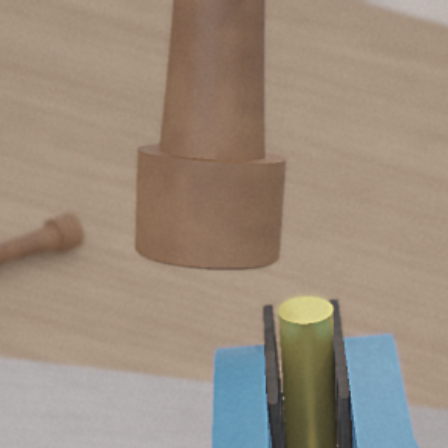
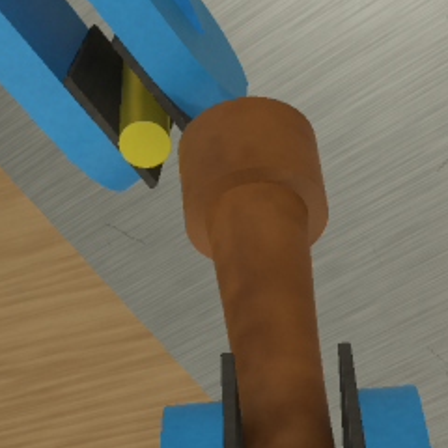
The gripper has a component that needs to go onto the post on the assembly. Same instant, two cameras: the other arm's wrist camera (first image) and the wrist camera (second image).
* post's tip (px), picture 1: [305, 309]
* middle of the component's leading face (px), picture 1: [207, 255]
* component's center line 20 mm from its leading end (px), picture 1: [217, 36]
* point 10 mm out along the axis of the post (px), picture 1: [300, 211]
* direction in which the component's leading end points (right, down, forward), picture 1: [-0.08, 0.94, 0.34]
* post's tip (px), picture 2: [144, 144]
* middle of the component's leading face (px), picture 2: [247, 148]
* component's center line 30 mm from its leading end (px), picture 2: [280, 388]
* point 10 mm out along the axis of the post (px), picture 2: [143, 193]
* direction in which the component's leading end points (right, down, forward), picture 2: [-0.13, -0.85, 0.52]
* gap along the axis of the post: 3.7 mm
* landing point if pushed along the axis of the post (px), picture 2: [245, 130]
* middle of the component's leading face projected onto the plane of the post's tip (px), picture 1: [211, 289]
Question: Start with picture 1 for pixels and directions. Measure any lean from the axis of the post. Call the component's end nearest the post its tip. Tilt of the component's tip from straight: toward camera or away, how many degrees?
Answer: Toward, 15°
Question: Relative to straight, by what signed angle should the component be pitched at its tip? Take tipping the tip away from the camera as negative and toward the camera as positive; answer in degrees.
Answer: -15°
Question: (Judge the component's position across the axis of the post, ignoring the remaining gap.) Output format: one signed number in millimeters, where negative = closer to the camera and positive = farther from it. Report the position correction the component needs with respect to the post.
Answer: -5.4
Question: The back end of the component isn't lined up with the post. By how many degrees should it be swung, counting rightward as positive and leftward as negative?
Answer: -8°
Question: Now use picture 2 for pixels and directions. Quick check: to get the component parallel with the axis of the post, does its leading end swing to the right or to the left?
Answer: right
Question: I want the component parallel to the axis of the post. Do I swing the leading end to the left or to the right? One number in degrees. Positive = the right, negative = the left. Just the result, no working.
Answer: 3
